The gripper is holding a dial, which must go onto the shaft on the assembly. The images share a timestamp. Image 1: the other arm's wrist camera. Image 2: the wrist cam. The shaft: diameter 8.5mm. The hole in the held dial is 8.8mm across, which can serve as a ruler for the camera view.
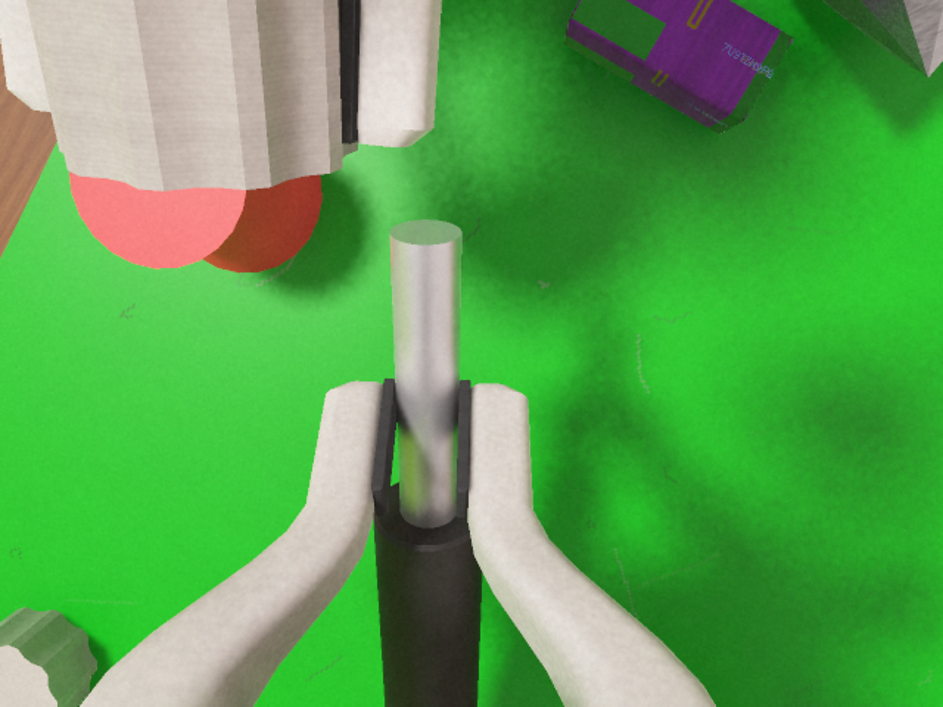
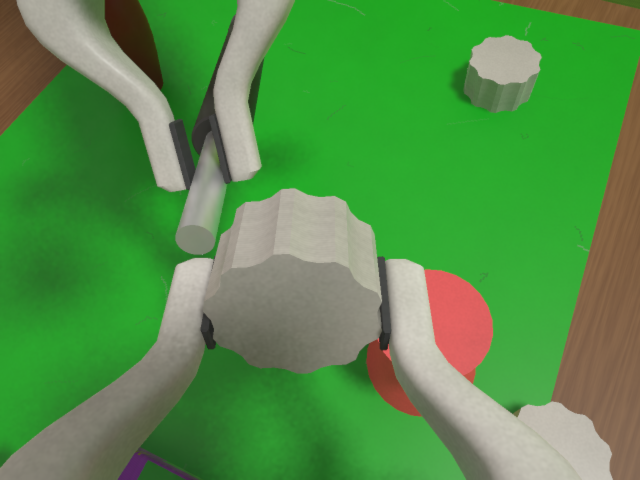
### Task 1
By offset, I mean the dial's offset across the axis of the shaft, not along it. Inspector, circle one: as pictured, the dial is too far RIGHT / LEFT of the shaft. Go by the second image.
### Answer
Right
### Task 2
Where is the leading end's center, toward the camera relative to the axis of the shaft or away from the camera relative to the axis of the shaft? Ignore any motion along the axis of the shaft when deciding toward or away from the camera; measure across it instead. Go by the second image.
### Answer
toward
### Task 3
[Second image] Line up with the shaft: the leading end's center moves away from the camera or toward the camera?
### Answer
away
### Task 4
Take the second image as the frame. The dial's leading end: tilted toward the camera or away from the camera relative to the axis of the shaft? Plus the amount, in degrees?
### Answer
0°
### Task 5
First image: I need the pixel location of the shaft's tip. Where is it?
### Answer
(425, 231)
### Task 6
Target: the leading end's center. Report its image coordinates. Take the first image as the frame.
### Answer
(216, 147)
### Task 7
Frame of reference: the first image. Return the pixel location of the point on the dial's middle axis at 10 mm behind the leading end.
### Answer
(204, 51)
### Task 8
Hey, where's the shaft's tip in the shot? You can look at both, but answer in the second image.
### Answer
(195, 240)
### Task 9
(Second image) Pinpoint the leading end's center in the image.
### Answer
(298, 253)
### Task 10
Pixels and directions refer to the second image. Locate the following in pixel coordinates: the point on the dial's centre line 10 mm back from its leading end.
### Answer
(296, 289)
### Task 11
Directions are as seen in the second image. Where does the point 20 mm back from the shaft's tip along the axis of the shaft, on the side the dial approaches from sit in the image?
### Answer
(177, 309)
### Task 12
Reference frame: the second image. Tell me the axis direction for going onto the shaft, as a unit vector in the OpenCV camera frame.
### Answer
[-0.02, -0.65, 0.76]
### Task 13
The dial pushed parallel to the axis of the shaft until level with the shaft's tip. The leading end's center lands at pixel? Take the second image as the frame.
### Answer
(299, 223)
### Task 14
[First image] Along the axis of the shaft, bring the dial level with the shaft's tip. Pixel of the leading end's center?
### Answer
(228, 228)
